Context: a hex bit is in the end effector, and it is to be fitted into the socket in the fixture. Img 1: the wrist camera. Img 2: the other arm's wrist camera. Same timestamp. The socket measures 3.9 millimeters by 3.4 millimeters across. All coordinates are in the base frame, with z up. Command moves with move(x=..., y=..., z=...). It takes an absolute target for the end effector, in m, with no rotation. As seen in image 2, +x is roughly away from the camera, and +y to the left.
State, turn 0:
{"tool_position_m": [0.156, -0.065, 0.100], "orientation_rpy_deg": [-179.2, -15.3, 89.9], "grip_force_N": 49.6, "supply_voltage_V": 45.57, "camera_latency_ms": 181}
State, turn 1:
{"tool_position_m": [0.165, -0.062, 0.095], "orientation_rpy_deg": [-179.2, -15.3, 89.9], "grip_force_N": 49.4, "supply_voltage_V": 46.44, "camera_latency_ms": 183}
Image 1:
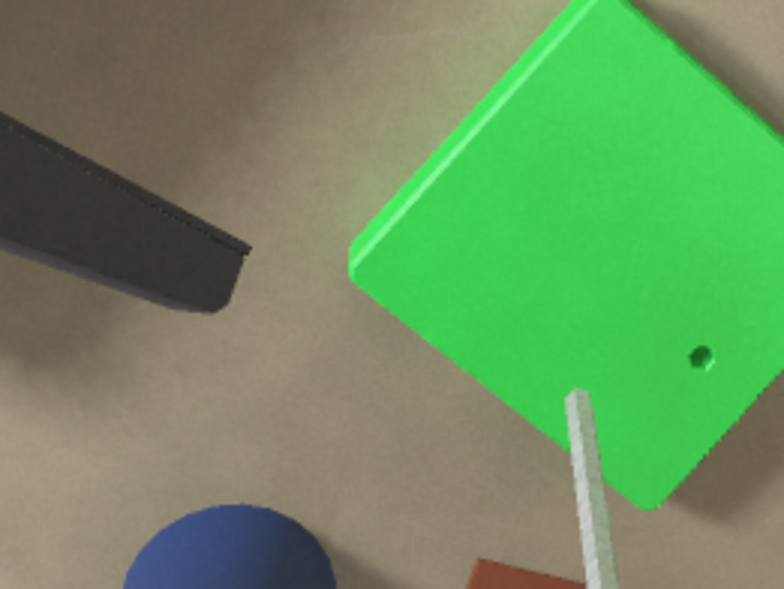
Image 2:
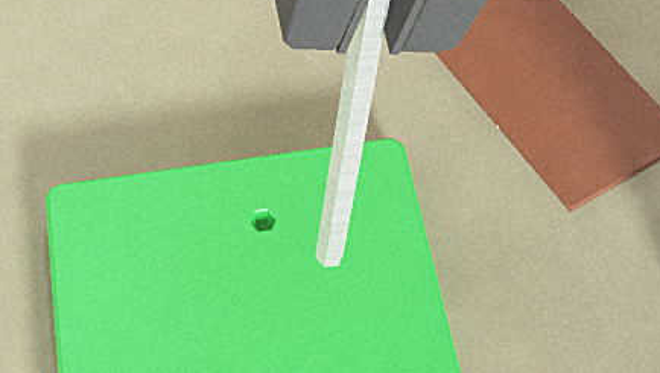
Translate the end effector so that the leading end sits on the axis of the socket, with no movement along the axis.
move(x=0.194, y=-0.057, z=0.095)
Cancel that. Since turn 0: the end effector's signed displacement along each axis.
[0.009, 0.003, -0.005]
